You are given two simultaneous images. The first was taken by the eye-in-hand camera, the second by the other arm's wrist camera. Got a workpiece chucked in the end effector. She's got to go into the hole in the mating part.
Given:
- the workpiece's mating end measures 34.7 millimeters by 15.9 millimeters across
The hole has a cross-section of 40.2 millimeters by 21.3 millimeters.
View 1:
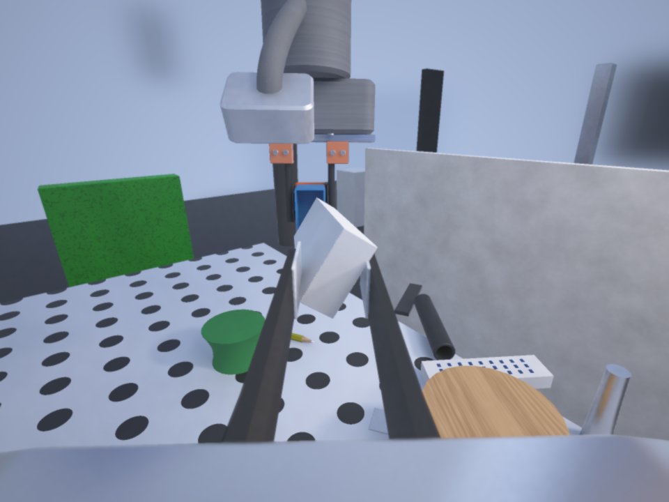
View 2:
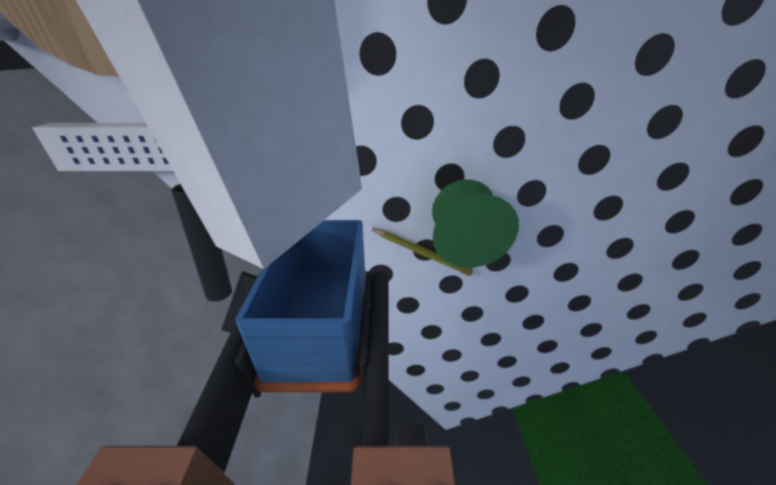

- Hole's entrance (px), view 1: (310, 215)
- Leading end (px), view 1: (314, 222)
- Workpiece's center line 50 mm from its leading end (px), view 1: (319, 234)
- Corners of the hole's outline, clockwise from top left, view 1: (296, 190), (323, 190), (324, 238), (298, 239)
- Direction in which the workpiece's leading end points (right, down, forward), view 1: [-0.15, -0.24, 0.96]
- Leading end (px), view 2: (296, 215)
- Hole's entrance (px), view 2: (312, 260)
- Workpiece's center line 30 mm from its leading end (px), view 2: (254, 83)
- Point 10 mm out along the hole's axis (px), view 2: (306, 228)
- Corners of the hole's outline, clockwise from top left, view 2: (291, 222), (358, 222), (343, 318), (242, 318)
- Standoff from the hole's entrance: 12 mm
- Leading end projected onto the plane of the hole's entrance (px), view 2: (304, 254)
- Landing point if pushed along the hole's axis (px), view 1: (314, 218)

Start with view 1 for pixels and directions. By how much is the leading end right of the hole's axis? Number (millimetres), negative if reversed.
3

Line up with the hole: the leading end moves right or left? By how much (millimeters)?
Left, 3 mm

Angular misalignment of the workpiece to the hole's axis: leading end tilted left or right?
Left

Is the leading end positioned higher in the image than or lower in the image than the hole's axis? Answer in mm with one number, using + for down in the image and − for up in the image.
3

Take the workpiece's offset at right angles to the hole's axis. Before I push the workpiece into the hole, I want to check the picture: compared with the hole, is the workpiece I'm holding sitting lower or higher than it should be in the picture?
lower

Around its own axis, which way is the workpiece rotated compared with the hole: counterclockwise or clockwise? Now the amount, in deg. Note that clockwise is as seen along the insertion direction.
Clockwise, 32°

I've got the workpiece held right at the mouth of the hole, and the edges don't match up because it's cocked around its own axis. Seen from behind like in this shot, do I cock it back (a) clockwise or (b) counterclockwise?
b

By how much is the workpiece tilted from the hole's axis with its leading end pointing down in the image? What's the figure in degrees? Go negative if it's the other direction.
5

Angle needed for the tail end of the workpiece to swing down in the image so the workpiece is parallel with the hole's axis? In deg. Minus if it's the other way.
5

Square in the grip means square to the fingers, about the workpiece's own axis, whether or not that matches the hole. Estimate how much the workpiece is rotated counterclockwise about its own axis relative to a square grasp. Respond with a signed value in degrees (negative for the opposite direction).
-31
